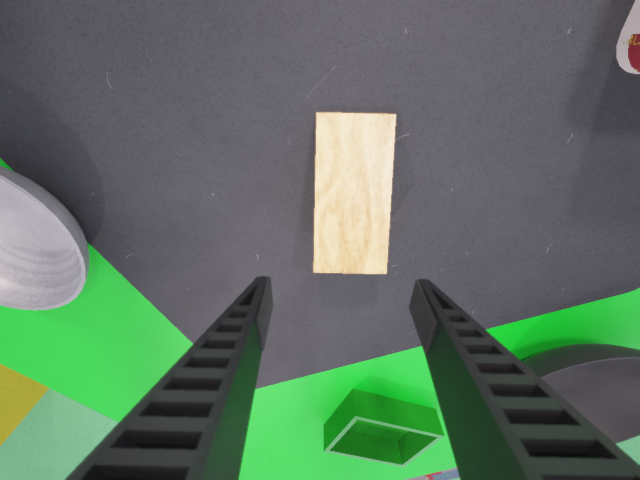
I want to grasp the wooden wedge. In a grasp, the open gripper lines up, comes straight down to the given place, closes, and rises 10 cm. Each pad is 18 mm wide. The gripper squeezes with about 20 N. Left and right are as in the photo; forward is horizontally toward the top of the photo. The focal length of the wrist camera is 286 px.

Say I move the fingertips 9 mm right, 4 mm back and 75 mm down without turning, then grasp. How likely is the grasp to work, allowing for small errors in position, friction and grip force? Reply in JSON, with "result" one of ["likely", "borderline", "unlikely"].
{"result": "borderline"}
